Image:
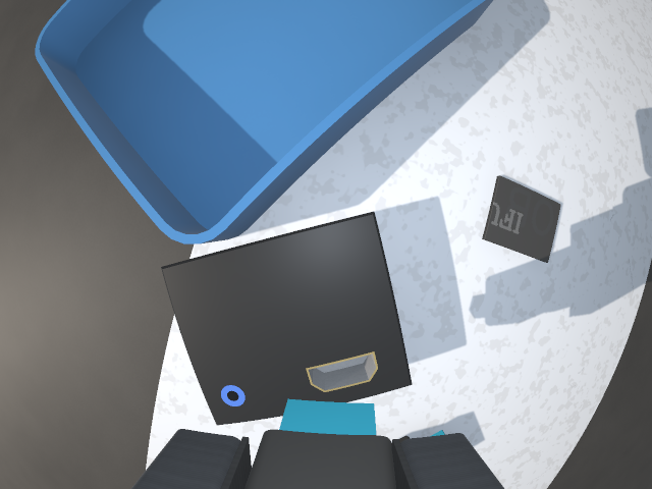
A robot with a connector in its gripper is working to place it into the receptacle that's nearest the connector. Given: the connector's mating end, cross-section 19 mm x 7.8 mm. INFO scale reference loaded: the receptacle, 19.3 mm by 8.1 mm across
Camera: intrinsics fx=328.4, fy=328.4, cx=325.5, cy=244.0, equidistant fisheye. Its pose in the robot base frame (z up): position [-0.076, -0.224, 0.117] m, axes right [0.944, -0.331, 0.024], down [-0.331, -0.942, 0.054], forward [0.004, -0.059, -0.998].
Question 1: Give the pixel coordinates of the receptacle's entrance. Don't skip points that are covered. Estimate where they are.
(343, 373)
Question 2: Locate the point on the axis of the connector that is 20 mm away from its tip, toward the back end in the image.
(323, 482)
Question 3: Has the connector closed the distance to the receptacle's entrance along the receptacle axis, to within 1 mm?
no
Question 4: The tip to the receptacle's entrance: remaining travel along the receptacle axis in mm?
24 mm
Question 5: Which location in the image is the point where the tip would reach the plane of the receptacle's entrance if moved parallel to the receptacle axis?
(327, 371)
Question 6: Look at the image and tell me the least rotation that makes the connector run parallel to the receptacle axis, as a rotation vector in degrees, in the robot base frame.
[-6, 8, 0]
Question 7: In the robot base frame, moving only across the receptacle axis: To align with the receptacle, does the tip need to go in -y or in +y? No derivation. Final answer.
-y
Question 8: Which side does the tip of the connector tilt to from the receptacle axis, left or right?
right
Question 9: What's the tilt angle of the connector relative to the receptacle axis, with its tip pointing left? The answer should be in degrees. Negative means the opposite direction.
-6.5
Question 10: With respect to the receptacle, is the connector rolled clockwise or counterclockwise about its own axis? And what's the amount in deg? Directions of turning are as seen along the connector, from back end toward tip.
clockwise, 15.2 deg
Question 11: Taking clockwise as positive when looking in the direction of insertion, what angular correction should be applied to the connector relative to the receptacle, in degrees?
-15.2°
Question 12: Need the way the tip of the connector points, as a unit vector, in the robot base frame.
[0.14, 0.11, -0.98]
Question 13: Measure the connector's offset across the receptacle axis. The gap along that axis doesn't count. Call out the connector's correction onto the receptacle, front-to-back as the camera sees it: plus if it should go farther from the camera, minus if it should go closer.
+1 mm
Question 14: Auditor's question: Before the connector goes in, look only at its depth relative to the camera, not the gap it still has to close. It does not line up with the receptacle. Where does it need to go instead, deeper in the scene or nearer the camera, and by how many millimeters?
Deeper in the scene, 1 mm
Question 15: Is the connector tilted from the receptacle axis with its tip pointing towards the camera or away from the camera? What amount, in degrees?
towards, 8.0 deg
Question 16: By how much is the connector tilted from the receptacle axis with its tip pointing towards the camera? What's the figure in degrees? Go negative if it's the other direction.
+8.0
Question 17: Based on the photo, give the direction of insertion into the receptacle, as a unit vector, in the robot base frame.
[0.00, 0.00, -1.00]
